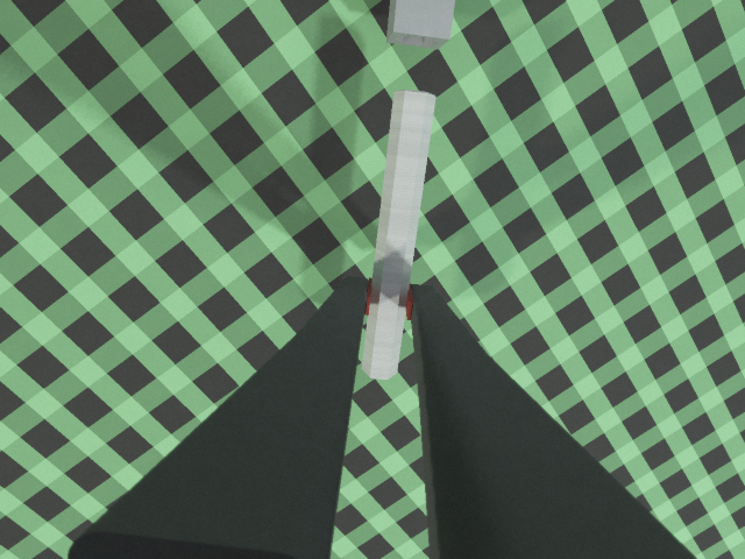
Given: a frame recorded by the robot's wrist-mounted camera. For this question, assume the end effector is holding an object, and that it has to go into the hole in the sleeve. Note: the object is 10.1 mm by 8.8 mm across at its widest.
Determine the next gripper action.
Turn the object 8° clockwise, as seen from its back end. Move the object 1.0 mm to the left and 4.3 mm further from the camera. Then guide it straight in.

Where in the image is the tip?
(415, 92)

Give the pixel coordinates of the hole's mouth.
(416, 41)

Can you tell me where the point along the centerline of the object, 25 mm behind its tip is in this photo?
(401, 198)

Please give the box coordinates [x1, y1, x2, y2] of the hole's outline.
[395, 35, 437, 46]

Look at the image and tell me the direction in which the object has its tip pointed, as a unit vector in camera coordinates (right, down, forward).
[0.11, -0.95, -0.27]

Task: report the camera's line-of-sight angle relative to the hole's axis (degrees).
78

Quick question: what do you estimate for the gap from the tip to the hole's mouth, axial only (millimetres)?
12.0

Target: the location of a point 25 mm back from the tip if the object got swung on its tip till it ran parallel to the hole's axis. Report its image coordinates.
(403, 198)

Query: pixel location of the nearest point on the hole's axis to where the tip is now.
(410, 94)

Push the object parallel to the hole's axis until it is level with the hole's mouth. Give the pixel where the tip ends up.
(421, 37)

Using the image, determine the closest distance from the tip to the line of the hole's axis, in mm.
4.5
